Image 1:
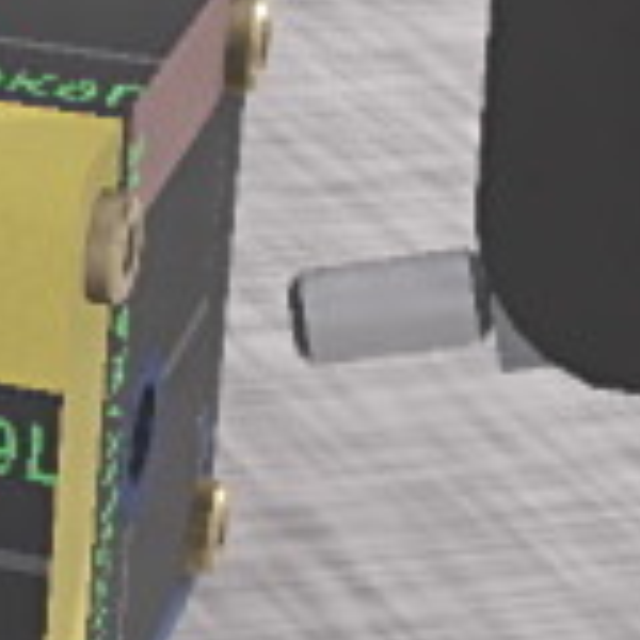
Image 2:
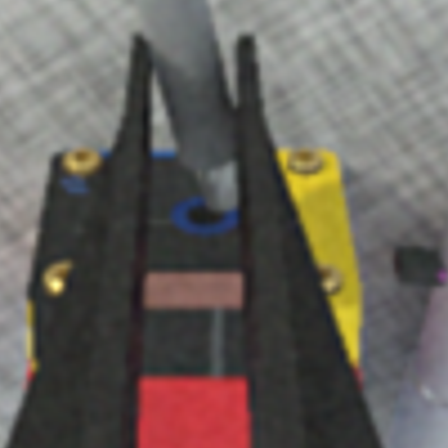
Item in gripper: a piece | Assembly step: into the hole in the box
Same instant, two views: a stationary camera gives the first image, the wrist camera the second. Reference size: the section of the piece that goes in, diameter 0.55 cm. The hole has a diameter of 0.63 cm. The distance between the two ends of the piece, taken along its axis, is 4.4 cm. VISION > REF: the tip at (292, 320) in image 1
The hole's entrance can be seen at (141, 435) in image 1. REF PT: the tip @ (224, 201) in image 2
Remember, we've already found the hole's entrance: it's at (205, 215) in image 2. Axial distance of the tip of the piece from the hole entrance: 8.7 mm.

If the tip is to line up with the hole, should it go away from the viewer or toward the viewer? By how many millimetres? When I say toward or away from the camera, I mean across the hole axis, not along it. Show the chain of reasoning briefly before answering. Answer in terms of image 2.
Image 2: tip at (224, 201), hole at (205, 215)
Image 1: tip at (292, 320), hole at (141, 435)
Let g be the gap along the axis, d the offset away from image 2's camera, and s the offset to the right in image 2
s ≈ 2.8 mm
In image 2 it looks 2.0 mm out along the axis: 0.84 g + 0.54 d = 2.0
In image 1 it looks -7.7 mm across the axis (down is positive): 0.92 d + 0.4 s = -7.7
Solving: g = 8.5 mm, d = -9.6 mm
=> 9.6 mm away

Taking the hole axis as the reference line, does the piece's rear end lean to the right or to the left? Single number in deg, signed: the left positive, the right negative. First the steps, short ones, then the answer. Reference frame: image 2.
Tip at (224, 201)
30 mm back along its center line: (182, 44)
If it were straight, that would be at (226, 11)
The difference has a component of 43.4 px to the left
At about 7.59 px/mm, that's 43.4 / 7.59 = 5.7 mm
Its rear end leans asin(5.7 / 30) = 11° that way, so its tip points to the right
=> 11

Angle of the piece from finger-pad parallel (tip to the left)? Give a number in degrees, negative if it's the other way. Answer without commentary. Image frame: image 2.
-11

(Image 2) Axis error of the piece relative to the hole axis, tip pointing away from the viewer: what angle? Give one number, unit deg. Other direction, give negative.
14

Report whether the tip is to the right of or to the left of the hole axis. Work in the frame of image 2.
right

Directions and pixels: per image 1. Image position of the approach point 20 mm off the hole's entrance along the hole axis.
(483, 491)

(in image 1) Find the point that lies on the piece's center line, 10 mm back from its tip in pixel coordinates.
(470, 295)

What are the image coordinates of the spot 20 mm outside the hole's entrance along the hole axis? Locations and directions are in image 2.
(205, 100)

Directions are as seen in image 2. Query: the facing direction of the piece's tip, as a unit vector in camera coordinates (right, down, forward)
[0.19, 0.73, 0.66]

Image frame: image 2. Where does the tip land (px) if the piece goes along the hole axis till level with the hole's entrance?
(223, 251)

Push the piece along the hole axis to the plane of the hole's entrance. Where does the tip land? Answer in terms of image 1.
(142, 297)

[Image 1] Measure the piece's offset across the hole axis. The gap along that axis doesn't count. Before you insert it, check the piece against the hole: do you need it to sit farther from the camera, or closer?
Farther

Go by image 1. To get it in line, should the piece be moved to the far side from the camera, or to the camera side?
To the far side from the camera, 6.4 mm.
